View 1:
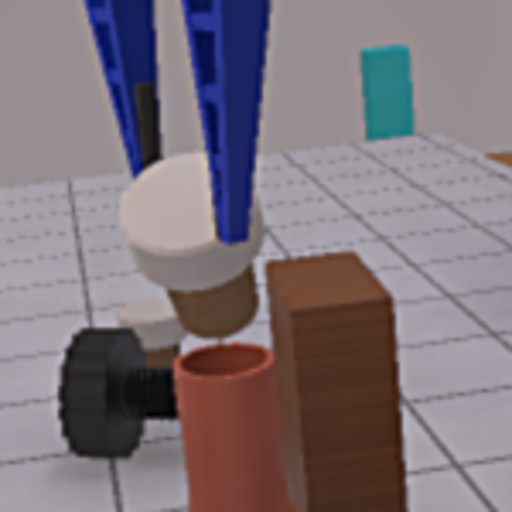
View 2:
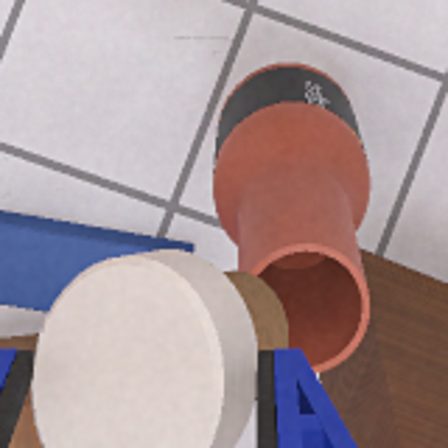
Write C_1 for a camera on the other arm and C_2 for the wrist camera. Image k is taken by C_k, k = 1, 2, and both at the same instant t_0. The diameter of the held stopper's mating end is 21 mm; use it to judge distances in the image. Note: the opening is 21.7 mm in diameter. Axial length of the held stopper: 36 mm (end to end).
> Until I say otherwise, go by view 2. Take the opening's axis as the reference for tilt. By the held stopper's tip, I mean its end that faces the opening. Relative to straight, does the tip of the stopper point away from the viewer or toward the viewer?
away
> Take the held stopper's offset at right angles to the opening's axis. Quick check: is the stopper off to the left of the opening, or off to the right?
It's off to the left.
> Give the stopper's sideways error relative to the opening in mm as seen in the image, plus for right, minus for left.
-12.1 mm
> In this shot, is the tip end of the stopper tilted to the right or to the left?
It's tilted to the right.
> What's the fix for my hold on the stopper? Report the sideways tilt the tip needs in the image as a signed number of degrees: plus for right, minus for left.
-23°
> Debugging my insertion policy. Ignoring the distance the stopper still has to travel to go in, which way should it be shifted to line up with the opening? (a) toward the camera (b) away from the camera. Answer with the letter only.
b
